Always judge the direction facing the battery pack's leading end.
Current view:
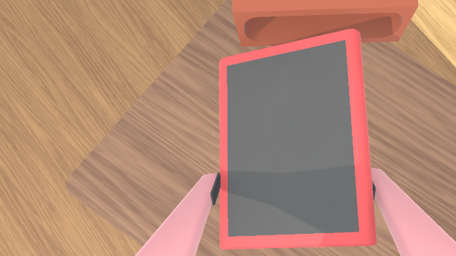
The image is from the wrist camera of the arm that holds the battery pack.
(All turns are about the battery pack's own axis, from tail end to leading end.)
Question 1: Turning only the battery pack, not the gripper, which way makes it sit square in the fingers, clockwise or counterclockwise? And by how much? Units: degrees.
Counterclockwise, 17 deg
